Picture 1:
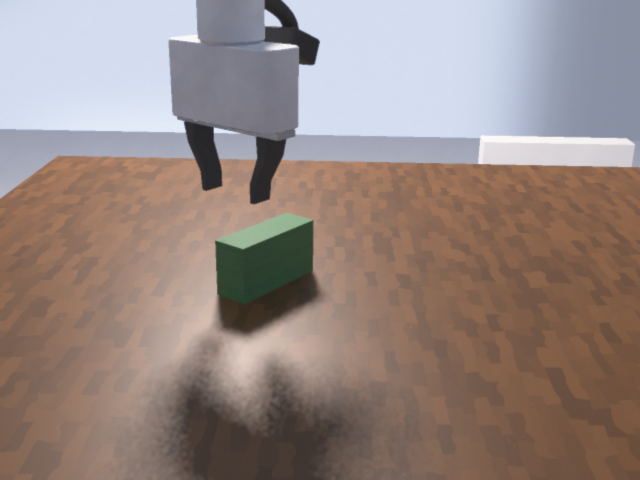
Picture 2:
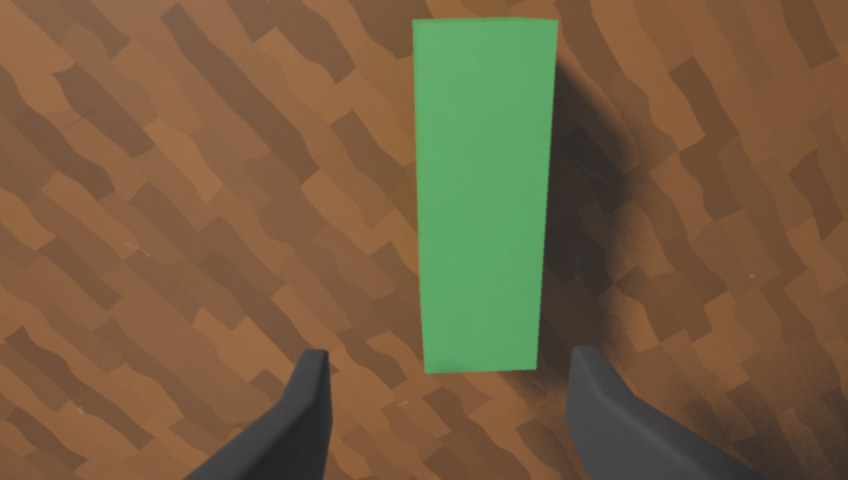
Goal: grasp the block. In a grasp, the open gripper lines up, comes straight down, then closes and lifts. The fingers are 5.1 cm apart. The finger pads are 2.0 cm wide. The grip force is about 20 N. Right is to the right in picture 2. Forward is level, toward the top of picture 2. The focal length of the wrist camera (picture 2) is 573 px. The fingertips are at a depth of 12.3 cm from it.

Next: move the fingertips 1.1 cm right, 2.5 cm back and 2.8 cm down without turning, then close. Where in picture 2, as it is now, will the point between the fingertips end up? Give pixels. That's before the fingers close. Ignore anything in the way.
(482, 399)

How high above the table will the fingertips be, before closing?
5.9 cm

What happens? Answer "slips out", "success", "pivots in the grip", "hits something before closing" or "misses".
misses

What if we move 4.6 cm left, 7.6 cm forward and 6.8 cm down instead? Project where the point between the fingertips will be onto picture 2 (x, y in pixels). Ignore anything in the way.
(268, 7)

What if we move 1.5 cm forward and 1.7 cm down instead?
(445, 290)
